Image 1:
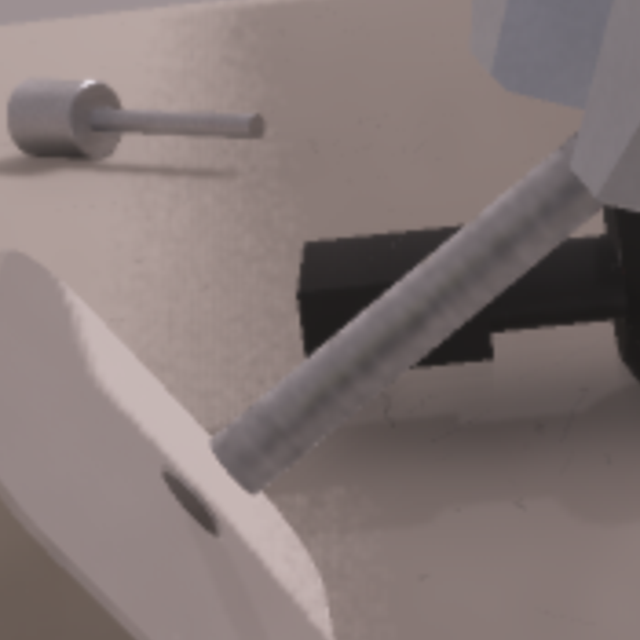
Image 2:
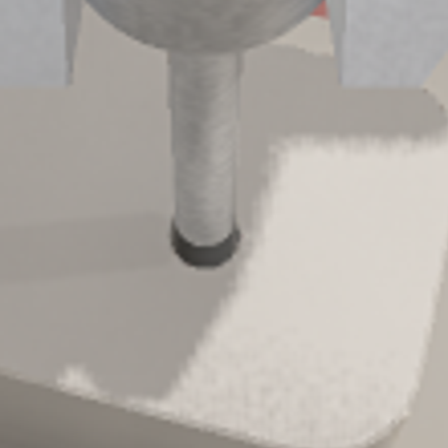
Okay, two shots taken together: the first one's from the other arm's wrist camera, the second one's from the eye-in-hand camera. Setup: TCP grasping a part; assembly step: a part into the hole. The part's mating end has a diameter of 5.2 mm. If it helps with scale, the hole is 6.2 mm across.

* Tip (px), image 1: [233, 468]
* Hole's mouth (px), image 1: [192, 501]
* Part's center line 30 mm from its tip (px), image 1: [556, 197]
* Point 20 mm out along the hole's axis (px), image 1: [404, 325]
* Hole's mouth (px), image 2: [204, 234]
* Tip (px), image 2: [204, 217]
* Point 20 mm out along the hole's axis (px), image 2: [204, 141]
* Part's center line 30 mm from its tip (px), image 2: [204, 60]
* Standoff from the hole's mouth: 3.9 mm
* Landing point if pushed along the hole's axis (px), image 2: [204, 234]
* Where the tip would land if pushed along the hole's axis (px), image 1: [192, 501]
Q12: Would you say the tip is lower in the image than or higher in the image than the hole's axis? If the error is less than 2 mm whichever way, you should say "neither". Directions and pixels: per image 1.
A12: neither
